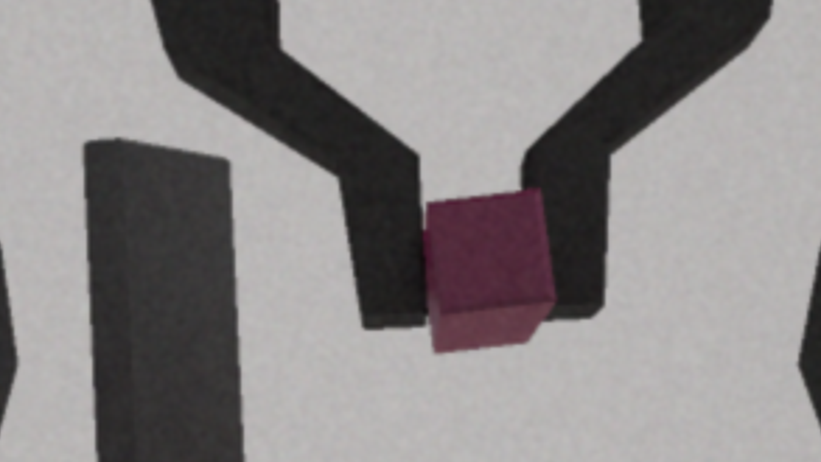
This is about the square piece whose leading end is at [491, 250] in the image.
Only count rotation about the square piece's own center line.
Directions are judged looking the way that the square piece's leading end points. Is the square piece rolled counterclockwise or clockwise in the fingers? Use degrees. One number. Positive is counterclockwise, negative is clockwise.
-4.0

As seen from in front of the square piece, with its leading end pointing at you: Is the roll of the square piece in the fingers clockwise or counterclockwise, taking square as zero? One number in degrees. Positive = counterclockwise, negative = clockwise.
+4.0

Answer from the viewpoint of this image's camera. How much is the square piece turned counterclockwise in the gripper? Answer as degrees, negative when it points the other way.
+4.0
